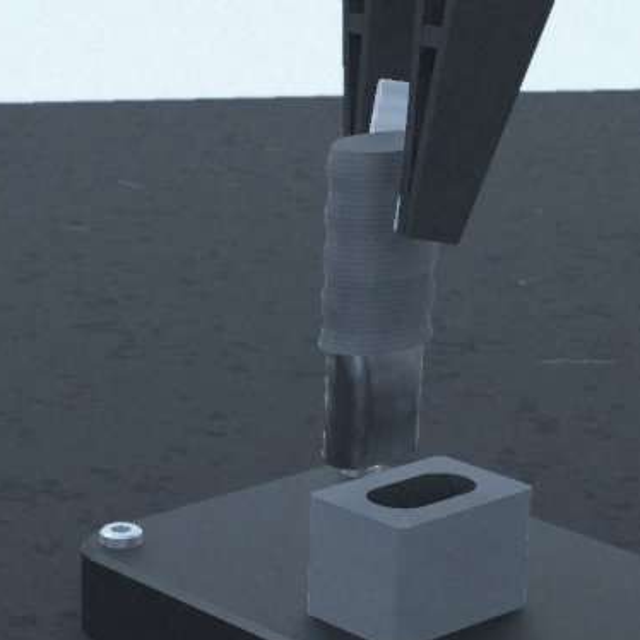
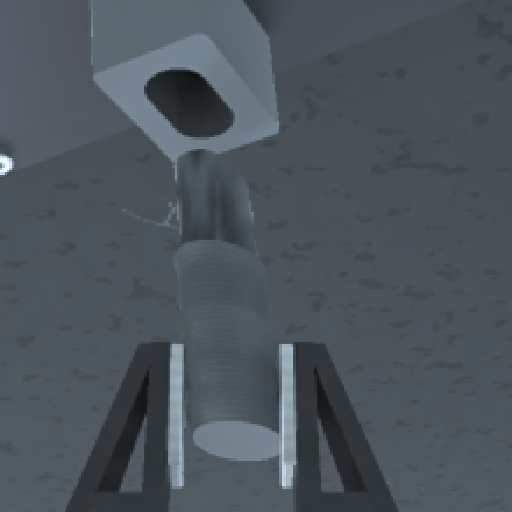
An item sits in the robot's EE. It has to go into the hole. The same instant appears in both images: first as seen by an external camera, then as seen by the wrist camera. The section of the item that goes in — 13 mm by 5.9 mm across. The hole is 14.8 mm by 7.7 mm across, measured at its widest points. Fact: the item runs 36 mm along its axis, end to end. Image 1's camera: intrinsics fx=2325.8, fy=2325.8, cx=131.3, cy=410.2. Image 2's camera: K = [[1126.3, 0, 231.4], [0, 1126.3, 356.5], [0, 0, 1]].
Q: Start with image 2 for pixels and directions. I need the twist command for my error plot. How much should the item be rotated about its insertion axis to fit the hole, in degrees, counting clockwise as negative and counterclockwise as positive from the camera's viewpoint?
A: -4°

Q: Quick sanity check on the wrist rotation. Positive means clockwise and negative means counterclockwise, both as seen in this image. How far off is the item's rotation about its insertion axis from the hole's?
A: -4°

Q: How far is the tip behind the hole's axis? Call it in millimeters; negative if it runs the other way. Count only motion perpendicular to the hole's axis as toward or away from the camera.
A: 7.3

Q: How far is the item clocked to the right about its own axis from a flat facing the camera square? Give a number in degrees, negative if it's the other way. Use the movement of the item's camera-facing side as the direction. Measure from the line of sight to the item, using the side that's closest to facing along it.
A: -27

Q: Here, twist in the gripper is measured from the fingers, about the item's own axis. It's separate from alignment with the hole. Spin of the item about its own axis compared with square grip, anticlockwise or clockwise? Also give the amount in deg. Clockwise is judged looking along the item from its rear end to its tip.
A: 29° anticlockwise
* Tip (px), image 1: (370, 455)
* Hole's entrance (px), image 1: (421, 490)
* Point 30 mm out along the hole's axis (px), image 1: (433, 235)
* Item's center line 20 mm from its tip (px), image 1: (379, 283)
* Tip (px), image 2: (212, 175)
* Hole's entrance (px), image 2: (190, 105)
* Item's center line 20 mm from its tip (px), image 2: (226, 316)
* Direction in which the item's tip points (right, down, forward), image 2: [-0.09, -0.90, 0.42]
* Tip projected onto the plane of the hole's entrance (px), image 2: (208, 139)
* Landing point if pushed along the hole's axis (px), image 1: (368, 501)
